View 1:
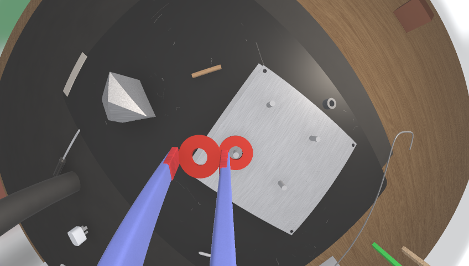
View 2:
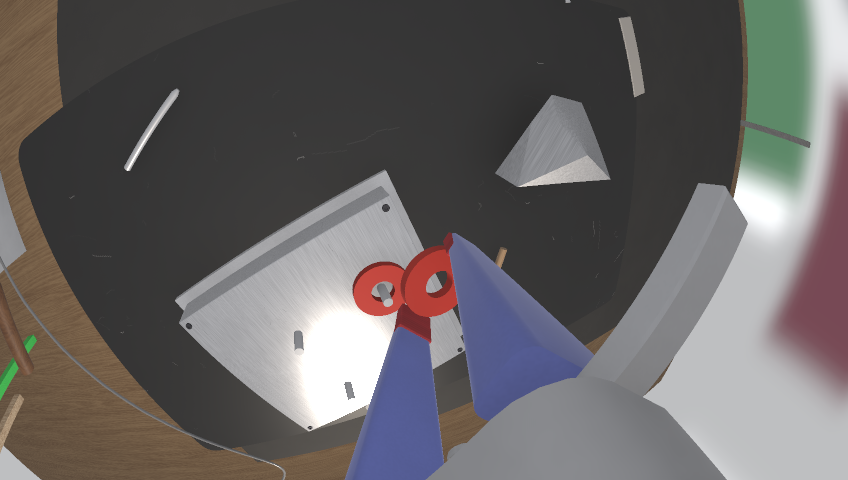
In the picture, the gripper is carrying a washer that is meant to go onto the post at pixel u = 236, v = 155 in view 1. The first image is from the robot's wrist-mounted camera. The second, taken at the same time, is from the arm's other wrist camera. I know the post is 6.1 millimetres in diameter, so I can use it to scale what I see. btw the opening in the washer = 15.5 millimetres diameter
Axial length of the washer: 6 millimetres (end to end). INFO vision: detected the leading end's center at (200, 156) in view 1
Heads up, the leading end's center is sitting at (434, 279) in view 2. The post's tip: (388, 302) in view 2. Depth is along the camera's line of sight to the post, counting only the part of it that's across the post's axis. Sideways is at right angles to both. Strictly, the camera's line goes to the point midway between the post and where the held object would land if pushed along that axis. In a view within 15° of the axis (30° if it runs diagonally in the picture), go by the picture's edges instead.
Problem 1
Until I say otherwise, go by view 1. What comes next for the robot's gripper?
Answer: Tilt the washer's back end 5 degrees to the right and 4 degrees toward the bottom of the picture, pivoting on its leading end. Move the washer 0.0329 m to the right. Then guide it straight on.

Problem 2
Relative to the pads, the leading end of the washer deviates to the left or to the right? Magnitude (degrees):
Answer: Unclear from this view: probably between 28 degrees left and 11 degrees right. I'd look again from closer, or from another side.
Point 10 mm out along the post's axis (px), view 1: (236, 157)
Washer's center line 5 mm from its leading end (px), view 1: (198, 156)
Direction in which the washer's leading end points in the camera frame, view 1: [0.08, 0.02, 1.00]
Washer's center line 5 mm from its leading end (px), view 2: (439, 284)
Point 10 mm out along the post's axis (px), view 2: (392, 312)
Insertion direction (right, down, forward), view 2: [-0.35, -0.40, 0.85]
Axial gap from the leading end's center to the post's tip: 0.0237 m
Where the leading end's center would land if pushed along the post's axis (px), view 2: (419, 259)
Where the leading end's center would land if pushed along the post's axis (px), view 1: (204, 152)
